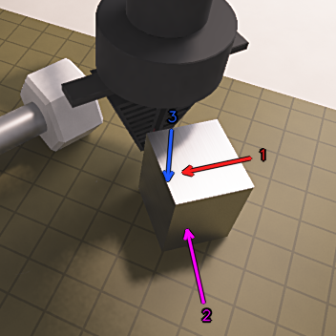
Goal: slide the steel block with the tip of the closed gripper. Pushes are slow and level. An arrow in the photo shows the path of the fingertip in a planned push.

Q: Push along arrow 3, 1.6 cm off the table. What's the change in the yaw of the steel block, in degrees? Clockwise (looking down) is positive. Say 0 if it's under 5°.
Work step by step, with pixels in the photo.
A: The push goes from [171, 130] to [167, 179].
In the photo, it goes mostly down.
The center of mass is at [188, 187]. Projected to the push's height, it's at [185, 199].
The push's line passes left of the center of mass.
Pushing down, left of the center of mass, turns it counterclockwise.
Answer: -11
